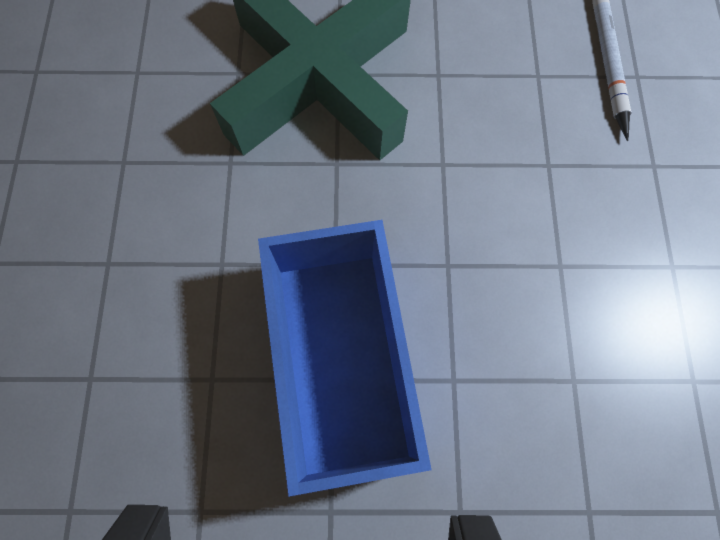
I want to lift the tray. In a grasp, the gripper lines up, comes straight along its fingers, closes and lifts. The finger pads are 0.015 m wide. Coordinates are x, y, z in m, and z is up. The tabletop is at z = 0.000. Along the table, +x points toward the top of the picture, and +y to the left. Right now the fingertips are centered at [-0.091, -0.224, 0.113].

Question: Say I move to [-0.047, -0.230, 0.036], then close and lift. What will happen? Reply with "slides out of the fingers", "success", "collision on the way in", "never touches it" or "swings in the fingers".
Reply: success

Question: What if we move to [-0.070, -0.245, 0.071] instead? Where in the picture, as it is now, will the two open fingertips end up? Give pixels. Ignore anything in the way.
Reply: [285, 437] and [486, 443]

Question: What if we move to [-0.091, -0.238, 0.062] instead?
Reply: [265, 502] and [463, 509]

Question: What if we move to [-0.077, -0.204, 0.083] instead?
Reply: [142, 462] and [361, 469]
